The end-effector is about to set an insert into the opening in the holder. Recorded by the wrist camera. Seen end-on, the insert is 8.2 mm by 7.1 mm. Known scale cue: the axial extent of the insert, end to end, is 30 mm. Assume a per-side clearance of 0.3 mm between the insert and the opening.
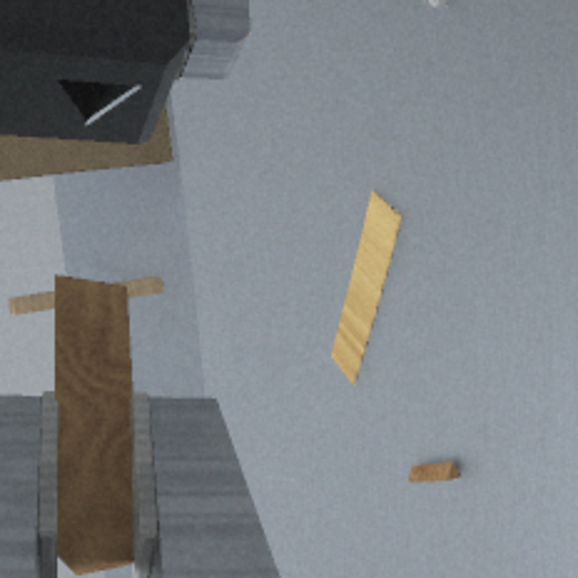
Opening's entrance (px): (93, 97)
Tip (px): (84, 290)
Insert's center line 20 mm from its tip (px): (89, 464)
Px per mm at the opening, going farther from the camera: 5.1
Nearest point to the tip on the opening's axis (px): (95, 270)
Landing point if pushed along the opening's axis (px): (83, 123)
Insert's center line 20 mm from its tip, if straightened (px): (85, 472)
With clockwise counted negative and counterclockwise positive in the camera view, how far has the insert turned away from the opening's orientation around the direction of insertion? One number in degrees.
-10°
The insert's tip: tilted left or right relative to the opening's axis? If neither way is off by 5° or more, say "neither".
neither
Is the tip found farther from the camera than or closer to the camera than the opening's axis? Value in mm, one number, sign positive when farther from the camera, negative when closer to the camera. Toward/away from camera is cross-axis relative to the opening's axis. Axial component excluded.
5.2
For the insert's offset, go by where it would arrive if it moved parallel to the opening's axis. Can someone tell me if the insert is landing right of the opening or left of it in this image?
It's landing left of it.
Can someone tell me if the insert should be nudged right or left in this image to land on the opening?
It should be nudged right.
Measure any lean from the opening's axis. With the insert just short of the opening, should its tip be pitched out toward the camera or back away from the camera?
Out toward the camera
